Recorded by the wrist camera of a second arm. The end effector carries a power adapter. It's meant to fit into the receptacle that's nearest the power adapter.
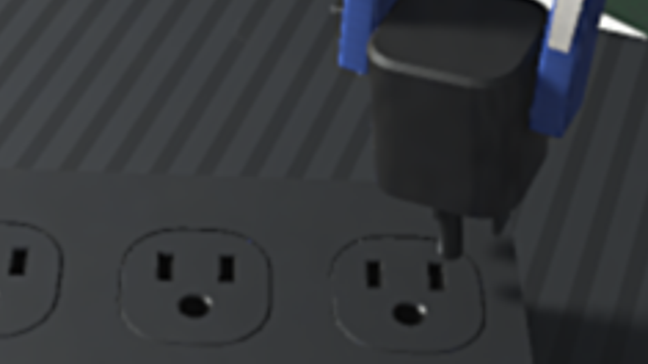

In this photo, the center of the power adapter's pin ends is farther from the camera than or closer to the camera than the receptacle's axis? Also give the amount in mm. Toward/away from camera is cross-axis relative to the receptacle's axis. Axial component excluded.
farther, 10 mm
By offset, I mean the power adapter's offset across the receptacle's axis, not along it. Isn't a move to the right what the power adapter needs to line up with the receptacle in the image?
No
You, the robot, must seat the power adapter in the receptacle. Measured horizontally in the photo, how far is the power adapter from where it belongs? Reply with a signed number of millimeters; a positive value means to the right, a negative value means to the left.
+9 mm
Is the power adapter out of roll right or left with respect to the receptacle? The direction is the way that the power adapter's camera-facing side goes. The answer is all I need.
left
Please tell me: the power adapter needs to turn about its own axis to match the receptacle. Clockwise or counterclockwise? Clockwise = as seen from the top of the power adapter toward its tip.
counterclockwise
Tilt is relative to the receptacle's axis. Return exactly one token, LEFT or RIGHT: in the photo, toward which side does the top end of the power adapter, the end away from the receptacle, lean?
LEFT
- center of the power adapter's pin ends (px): (462, 235)
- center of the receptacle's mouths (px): (407, 292)
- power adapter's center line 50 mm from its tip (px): (460, 34)
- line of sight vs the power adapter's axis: 47 deg
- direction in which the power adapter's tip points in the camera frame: [0.12, 0.72, 0.68]
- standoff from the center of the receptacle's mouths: 8 mm
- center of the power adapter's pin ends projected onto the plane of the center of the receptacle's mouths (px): (457, 265)
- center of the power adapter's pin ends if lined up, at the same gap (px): (411, 262)
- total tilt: 8 deg
